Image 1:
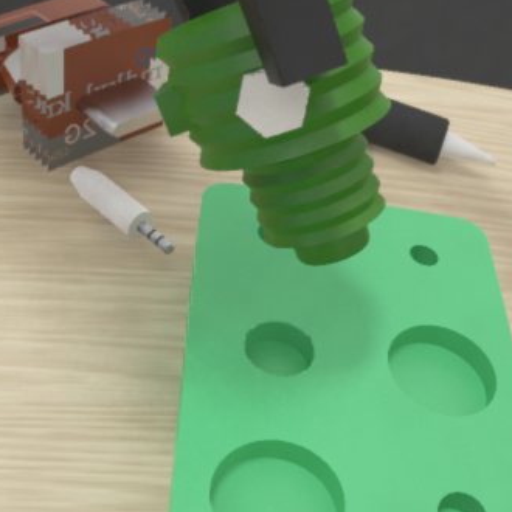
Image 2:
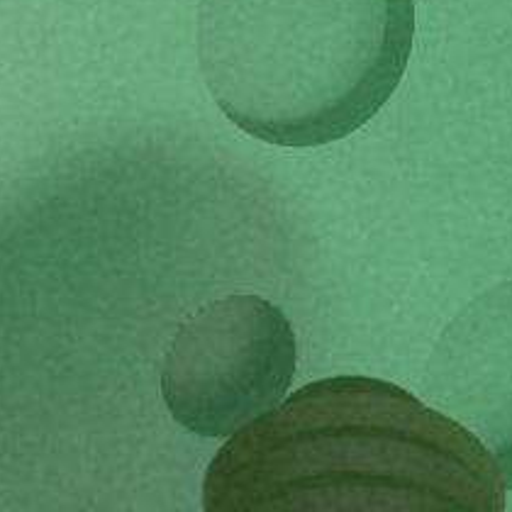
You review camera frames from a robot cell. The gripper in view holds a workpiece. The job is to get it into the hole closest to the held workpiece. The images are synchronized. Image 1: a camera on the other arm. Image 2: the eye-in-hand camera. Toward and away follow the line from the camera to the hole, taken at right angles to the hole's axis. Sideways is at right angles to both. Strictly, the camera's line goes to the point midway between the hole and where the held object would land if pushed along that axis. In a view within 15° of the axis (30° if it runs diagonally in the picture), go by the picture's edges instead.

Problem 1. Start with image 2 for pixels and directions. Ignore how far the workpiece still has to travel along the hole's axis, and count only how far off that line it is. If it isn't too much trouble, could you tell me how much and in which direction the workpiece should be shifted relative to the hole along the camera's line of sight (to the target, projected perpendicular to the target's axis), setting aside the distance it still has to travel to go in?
5.1 mm away from the camera
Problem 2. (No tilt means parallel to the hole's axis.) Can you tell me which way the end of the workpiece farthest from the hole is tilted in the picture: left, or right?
Left
